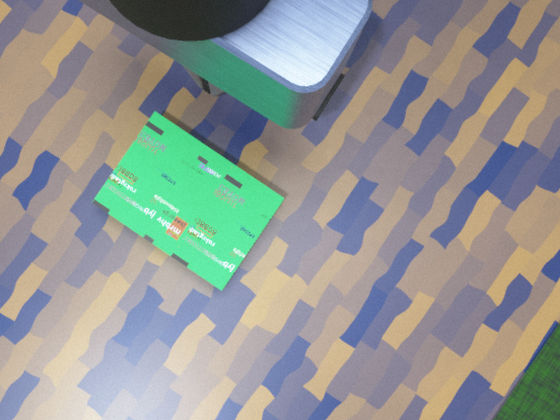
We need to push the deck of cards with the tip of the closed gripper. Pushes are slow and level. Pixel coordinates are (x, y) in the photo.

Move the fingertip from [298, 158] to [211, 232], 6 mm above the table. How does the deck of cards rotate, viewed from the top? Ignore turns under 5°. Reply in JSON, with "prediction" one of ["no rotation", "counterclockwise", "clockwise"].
{"prediction": "clockwise"}
